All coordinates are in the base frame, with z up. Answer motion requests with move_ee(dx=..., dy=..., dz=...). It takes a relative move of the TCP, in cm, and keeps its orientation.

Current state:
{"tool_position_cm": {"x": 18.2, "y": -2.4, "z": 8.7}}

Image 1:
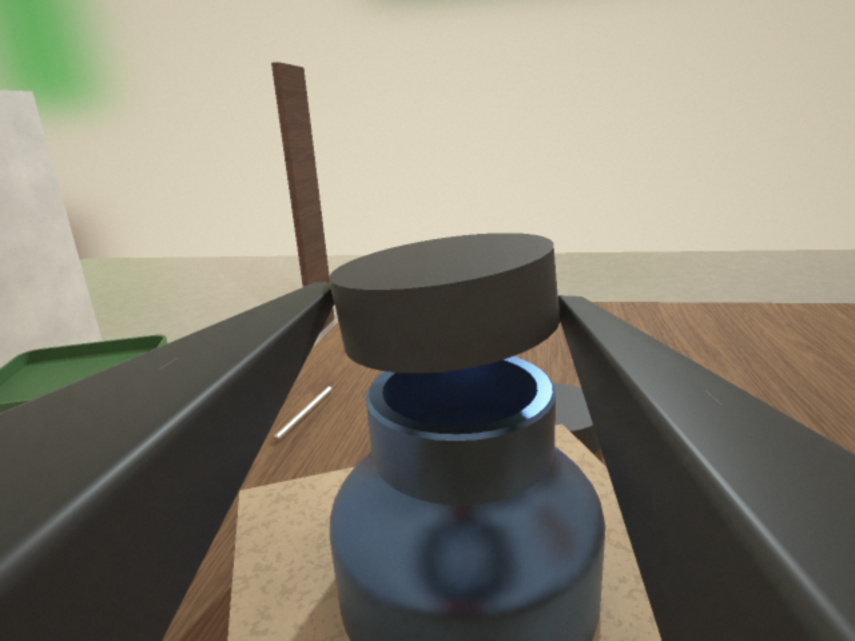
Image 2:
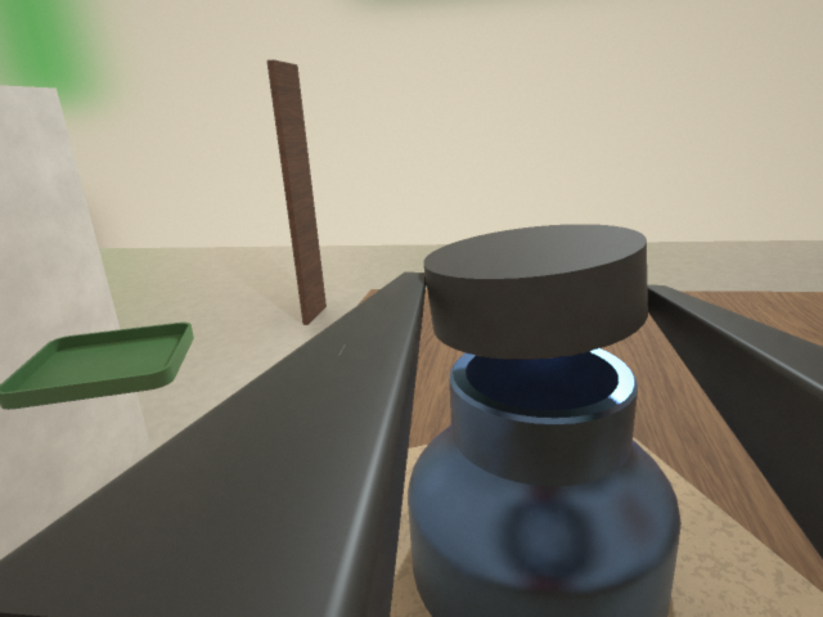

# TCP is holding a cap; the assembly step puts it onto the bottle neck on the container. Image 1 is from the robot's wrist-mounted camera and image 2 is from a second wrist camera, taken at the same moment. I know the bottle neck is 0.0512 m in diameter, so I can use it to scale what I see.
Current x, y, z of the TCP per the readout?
{"x": 18.2, "y": -2.4, "z": 8.7}

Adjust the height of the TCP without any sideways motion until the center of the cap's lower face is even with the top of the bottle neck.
move_ee(dx=0.0, dy=0.0, dz=-1.7)
